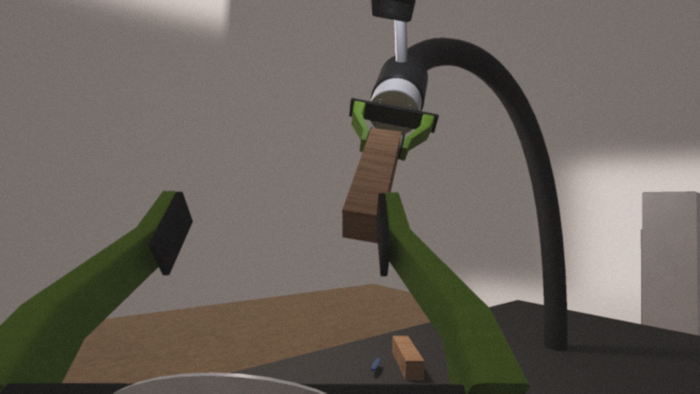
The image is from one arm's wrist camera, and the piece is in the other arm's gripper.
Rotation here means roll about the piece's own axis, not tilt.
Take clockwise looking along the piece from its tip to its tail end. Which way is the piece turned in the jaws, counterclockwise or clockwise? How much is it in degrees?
counterclockwise, 4.7 deg

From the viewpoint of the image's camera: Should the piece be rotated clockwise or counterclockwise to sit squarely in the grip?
clockwise

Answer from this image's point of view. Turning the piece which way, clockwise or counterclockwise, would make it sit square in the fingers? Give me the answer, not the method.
clockwise

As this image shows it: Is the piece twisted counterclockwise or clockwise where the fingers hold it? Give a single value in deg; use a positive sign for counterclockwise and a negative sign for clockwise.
4.7
